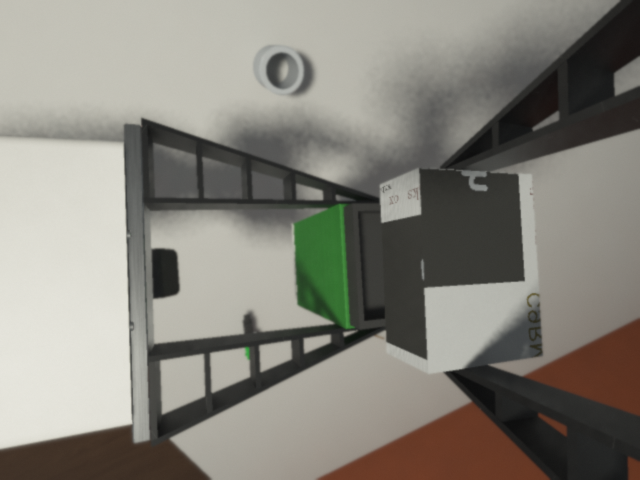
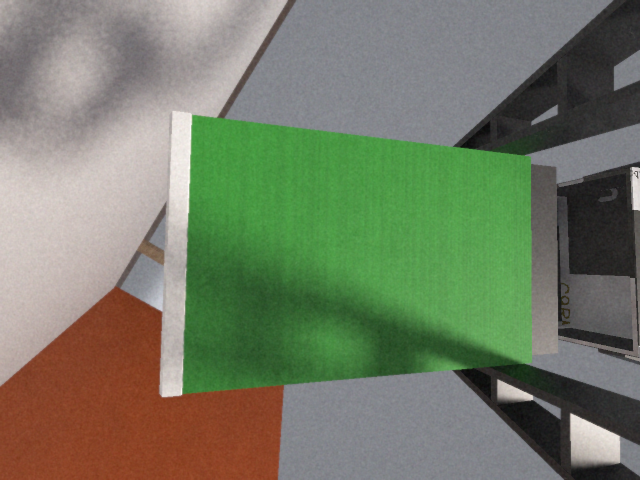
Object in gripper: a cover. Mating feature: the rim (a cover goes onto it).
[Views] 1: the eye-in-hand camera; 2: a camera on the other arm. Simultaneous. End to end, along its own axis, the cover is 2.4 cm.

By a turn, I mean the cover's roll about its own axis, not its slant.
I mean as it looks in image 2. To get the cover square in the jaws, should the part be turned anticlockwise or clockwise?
anticlockwise
